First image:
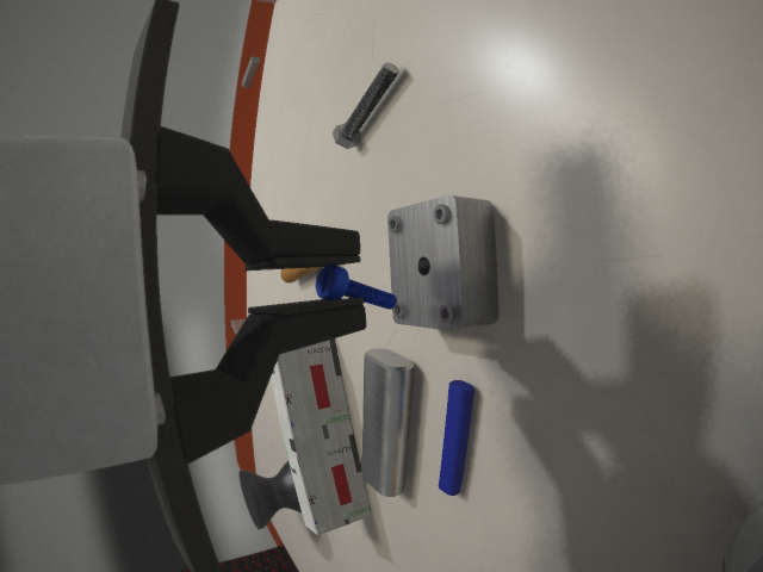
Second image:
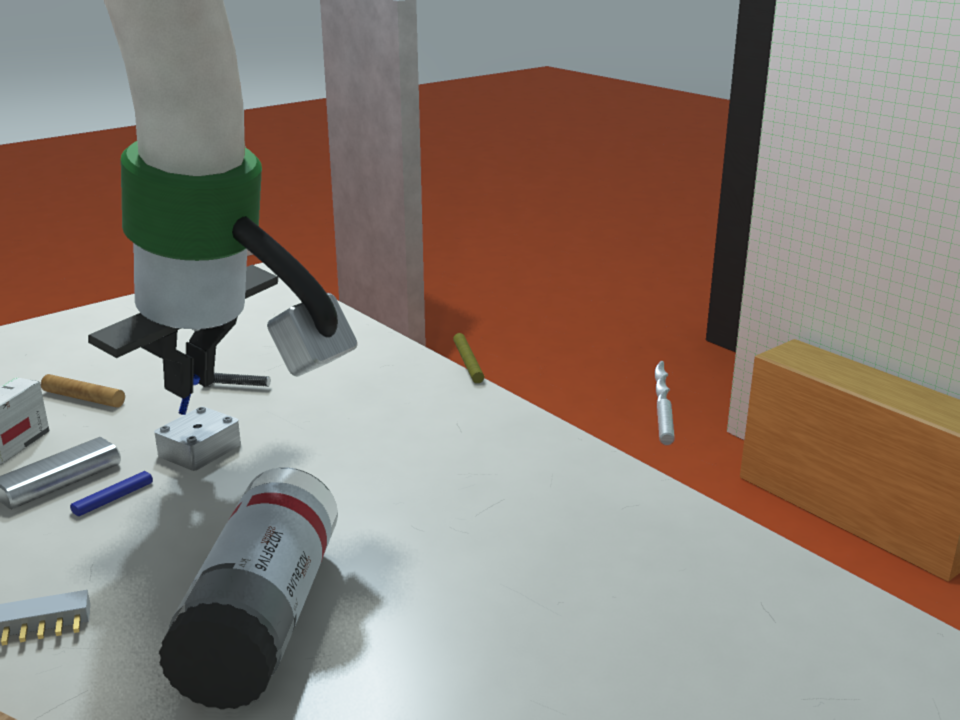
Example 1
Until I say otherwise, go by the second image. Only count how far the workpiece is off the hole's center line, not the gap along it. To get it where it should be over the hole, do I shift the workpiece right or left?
right
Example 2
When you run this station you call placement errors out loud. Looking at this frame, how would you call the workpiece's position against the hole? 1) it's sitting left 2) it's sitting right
1
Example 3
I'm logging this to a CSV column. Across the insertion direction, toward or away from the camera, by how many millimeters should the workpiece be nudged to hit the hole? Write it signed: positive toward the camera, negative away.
-6
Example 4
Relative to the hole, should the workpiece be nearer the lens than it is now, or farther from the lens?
Farther
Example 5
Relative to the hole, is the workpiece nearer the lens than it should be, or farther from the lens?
Nearer
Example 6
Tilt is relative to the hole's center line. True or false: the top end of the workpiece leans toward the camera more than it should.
False
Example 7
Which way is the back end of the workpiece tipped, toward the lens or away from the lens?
Away from the lens
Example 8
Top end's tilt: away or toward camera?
away
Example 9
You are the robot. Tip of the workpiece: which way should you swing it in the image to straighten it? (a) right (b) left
a
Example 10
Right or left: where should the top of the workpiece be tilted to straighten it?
left
